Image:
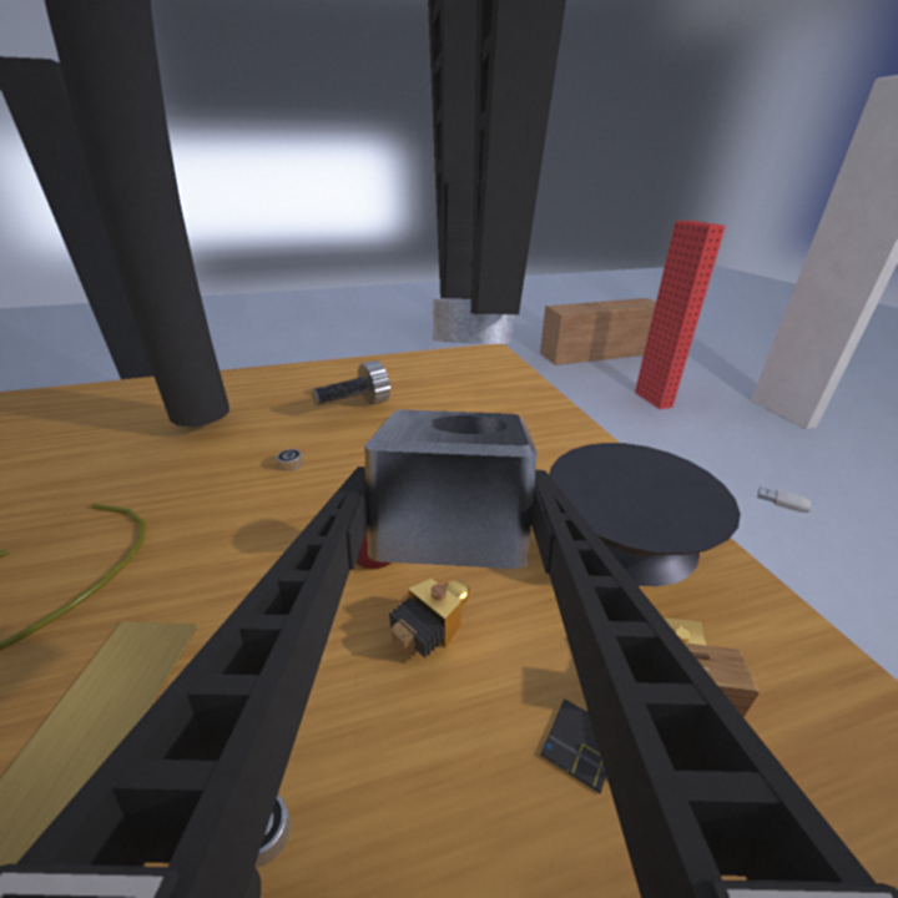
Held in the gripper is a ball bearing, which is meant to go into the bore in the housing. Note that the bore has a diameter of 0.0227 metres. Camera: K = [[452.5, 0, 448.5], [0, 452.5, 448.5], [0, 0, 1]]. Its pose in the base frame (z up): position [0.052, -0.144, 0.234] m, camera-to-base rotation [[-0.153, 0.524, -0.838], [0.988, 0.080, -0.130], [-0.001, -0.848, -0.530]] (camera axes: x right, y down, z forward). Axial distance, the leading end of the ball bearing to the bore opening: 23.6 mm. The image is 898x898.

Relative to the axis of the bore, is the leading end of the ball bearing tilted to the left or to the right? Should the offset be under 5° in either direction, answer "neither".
neither
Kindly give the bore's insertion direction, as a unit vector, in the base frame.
[0.26, 0.02, -0.97]
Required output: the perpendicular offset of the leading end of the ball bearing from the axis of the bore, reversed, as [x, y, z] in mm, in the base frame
[0.1, -0.3, 0.0]
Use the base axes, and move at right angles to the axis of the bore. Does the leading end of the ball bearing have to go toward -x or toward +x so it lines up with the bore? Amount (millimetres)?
0.1 mm +x
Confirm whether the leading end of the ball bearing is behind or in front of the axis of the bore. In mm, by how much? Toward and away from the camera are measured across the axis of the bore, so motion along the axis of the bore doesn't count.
0.1 mm behind
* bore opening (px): (468, 424)
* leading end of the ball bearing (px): (471, 340)
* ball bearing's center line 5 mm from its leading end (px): (472, 322)
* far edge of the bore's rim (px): (468, 415)
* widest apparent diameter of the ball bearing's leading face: 79 px
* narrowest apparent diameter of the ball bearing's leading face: 5 px
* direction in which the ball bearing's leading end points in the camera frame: [-0.03, 0.96, 0.29]
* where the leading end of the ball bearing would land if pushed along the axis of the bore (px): (468, 424)
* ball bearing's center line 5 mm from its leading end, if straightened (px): (472, 322)
